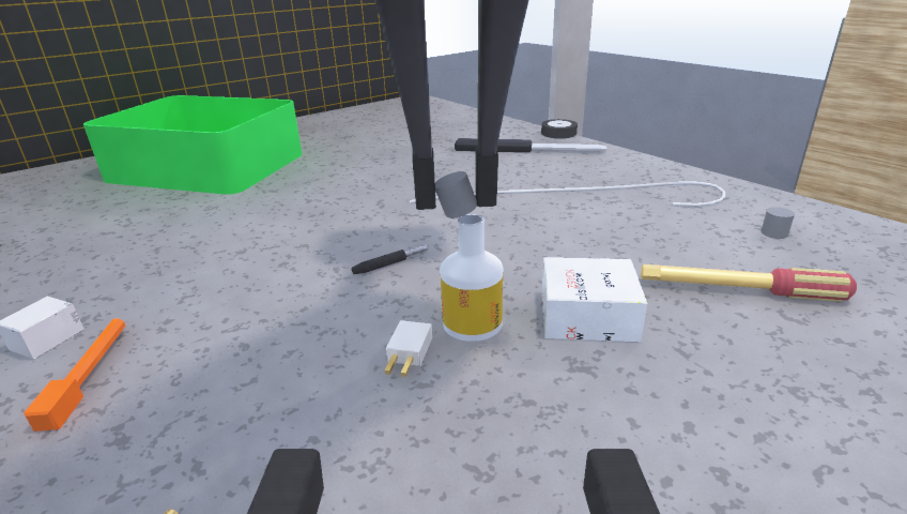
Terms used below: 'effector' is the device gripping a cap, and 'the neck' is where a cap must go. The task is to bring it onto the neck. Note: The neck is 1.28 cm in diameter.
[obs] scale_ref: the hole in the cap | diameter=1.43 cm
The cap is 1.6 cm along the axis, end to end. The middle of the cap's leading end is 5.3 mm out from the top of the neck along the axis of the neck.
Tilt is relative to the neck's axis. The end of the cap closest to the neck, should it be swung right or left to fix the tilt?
It should be swung left.
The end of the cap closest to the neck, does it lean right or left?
It leans right.
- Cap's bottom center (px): x=461, y=209
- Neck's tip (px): x=470, y=219
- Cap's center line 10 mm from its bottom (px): x=454, y=191
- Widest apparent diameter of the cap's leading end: 35 px
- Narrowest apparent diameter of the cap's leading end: 13 px
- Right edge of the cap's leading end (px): x=478, y=204
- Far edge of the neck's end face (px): x=470, y=214
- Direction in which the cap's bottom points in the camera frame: [0.35, 0.83, 0.44]
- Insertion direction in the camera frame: [0.03, 0.88, 0.48]
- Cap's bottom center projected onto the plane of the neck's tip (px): x=461, y=219
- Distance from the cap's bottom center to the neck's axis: 4.3 mm
